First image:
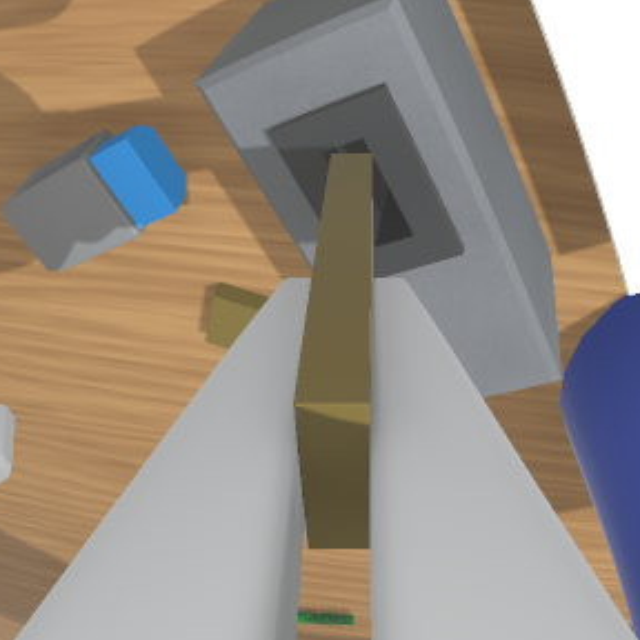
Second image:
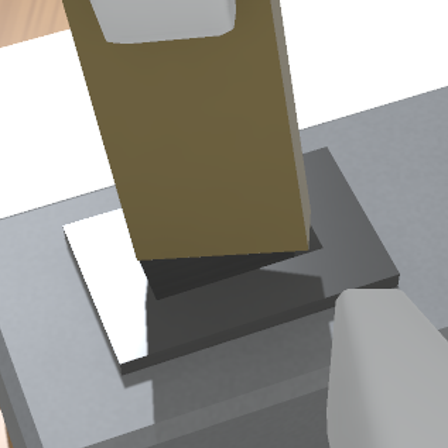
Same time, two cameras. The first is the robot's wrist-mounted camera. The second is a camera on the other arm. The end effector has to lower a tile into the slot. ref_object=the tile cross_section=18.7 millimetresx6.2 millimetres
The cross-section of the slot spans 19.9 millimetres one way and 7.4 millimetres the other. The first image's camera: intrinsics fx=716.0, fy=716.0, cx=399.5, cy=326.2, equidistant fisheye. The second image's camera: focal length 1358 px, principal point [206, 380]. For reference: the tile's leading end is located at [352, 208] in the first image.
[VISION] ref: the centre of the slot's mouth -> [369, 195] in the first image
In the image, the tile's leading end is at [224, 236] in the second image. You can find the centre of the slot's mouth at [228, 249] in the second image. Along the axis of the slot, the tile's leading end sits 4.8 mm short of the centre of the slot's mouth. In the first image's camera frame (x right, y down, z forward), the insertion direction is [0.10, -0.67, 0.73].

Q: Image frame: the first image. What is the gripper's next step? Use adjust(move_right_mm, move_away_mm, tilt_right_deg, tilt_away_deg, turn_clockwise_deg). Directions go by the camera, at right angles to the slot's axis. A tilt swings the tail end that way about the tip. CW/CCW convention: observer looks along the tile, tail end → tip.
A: adjust(2.0, -0.1, -5, 11, -25)
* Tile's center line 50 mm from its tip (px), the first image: [339, 418]
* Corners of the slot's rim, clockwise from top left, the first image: [321, 153], [363, 137], [414, 235], [374, 247]
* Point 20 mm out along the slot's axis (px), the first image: [349, 270]
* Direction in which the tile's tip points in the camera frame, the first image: [-0.03, -0.55, 0.83]
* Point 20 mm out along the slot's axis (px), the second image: [227, 126]
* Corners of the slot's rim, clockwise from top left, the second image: [134, 250], [297, 200], [323, 248], [156, 300]
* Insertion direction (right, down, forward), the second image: [0.02, 0.54, 0.84]
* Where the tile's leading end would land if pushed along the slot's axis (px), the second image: [224, 263]
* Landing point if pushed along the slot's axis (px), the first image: [356, 192]
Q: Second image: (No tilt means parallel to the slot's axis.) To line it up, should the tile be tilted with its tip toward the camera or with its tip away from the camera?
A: Tilt it 8.2° with its tip away from the camera.
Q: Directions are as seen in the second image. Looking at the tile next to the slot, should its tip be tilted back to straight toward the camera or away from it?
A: Its tip should be tilted back away from the camera.
